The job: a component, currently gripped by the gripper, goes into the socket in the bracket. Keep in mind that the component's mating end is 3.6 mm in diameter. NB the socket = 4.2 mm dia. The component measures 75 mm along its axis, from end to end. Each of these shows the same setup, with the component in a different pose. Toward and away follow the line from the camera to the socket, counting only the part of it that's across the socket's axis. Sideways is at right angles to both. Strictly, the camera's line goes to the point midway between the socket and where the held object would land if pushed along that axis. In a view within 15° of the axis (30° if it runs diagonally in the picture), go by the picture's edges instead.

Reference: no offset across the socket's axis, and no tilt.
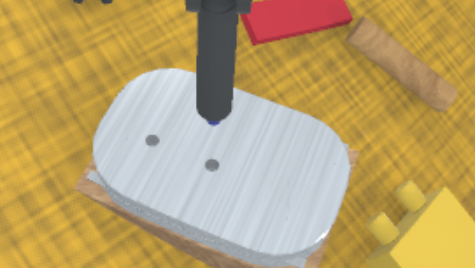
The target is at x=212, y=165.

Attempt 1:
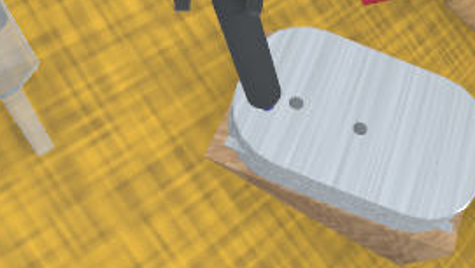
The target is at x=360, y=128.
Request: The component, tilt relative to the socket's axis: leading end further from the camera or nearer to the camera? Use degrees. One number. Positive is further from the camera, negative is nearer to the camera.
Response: 9
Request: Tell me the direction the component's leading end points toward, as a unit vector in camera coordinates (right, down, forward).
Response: [0.18, 0.60, 0.78]

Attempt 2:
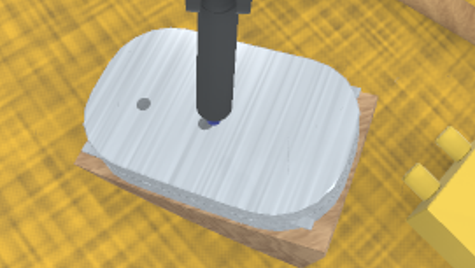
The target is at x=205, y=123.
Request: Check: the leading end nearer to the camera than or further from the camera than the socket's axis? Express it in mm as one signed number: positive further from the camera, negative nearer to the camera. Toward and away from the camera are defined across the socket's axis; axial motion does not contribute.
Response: -4.4
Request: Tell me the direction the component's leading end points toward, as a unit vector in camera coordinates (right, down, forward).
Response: [-0.06, 0.67, 0.74]

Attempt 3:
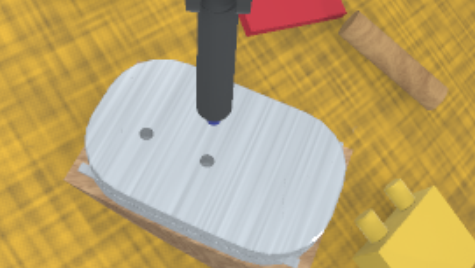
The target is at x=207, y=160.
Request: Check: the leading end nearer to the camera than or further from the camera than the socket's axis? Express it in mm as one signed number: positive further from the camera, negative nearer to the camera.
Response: 1.2
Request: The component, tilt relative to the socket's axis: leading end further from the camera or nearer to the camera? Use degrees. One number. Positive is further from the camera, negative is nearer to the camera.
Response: -2
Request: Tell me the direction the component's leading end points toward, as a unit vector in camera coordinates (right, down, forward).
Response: [-0.06, 0.67, 0.74]

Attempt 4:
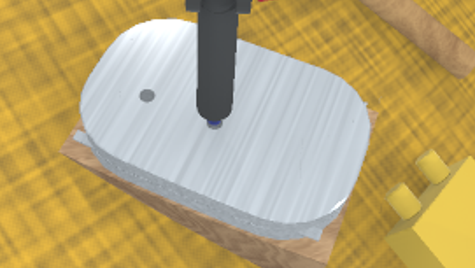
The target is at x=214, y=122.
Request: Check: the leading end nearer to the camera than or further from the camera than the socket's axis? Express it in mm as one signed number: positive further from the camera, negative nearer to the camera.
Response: 0.0
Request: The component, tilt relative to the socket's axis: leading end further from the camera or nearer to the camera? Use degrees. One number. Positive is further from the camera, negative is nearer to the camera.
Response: 0
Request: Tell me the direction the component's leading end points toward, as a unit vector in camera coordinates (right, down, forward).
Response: [-0.05, 0.67, 0.74]

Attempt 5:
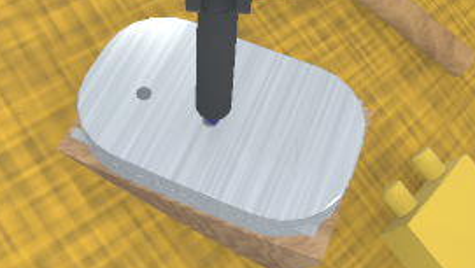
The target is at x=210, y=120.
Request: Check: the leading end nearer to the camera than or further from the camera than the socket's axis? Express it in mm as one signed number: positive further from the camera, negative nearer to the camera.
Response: -0.9
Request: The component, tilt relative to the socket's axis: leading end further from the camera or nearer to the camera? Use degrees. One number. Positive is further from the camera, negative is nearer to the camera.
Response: 0
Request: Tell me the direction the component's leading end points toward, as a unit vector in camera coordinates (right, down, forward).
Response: [-0.06, 0.66, 0.75]

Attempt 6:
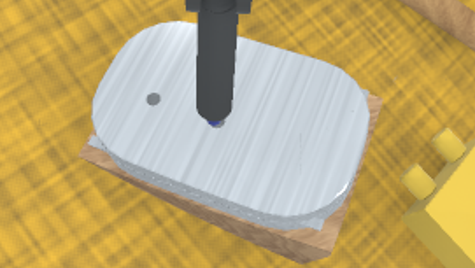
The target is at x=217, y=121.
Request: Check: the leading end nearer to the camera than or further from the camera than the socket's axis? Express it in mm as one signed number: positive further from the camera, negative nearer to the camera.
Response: -3.5
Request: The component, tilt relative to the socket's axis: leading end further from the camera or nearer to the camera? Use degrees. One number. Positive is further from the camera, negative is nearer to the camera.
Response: -1
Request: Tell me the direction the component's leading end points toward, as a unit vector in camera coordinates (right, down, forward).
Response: [-0.06, 0.67, 0.74]

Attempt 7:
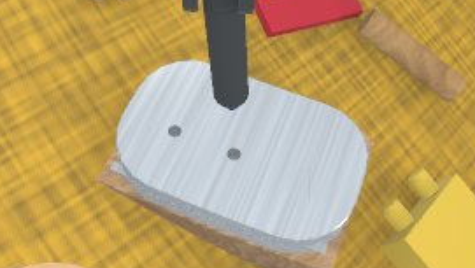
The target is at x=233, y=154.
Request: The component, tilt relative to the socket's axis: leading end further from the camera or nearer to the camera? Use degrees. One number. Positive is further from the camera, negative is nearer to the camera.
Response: 6
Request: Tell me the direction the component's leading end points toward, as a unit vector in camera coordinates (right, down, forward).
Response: [0.02, 0.60, 0.80]
